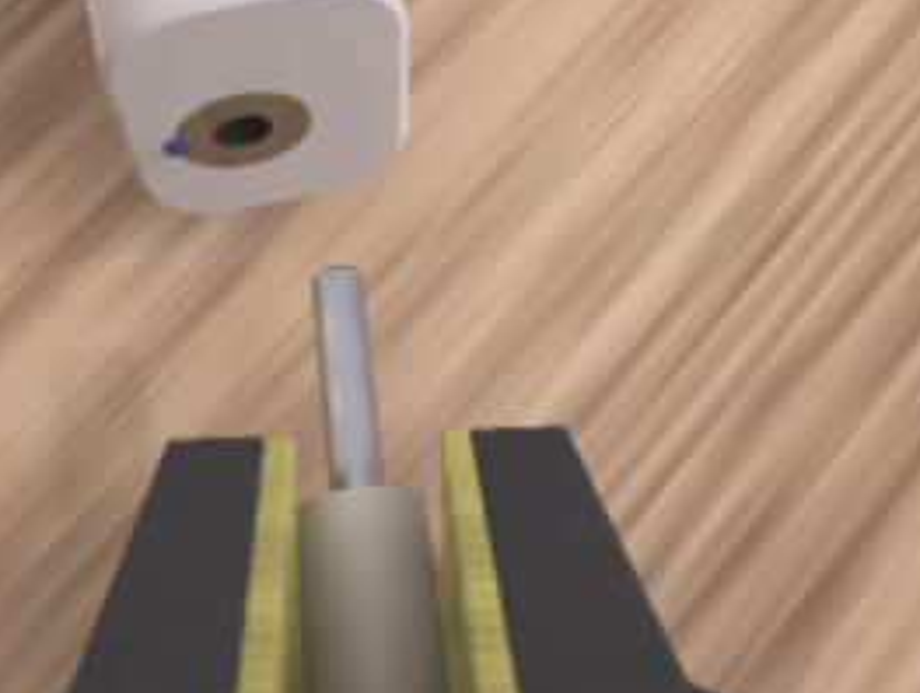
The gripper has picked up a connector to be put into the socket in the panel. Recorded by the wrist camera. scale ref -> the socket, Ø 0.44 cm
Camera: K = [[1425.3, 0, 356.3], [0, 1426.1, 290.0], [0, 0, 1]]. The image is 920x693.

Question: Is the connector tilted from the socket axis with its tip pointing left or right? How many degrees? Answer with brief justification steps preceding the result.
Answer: Tip at (336, 272)
20 mm back along its center line: (361, 531)
If it were straight, that would be at (396, 524)
The difference has a component of 34.8 px left
At about 14.12 px/mm, that's 34.8 / 14.12 = 2.5 mm
Its back end leans asin(2.5 / 20) = 7° that way, so its tip points right
=> 7° right
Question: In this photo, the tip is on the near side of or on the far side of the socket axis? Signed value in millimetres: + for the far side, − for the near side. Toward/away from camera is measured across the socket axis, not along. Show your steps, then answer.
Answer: Tip at (336, 272), socket at (243, 131)
Gap along the axis ≈ 9.0 mm
Pushed straight in, it lands at (312, 170)
Its miss has a component of 53.1 px to the far side
Scale that way ≈ 6.46 px/mm
Offset = 53.1 / 6.46 = 8.2 mm
=> 8.2
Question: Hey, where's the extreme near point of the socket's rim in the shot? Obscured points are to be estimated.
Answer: (239, 116)
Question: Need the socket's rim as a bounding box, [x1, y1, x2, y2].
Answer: [213, 114, 272, 146]
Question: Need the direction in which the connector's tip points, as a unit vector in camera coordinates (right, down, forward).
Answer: [-0.10, -0.92, 0.37]
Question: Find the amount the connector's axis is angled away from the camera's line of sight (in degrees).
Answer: 68
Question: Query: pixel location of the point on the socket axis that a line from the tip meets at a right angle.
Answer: (266, 239)
